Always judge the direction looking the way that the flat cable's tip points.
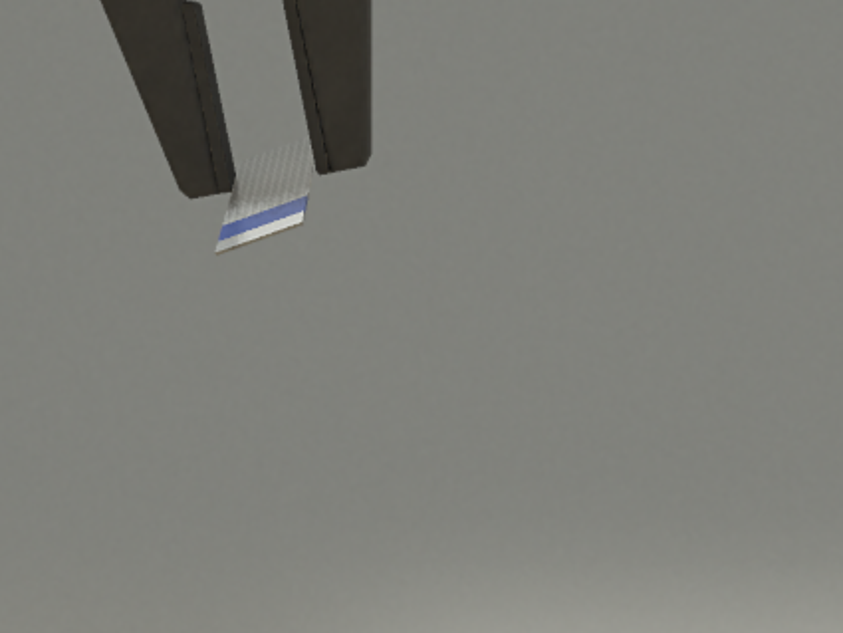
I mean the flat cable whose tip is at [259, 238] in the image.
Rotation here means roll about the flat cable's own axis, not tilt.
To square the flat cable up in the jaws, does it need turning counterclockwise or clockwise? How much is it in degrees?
9 degrees counterclockwise
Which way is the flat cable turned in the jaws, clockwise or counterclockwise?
clockwise
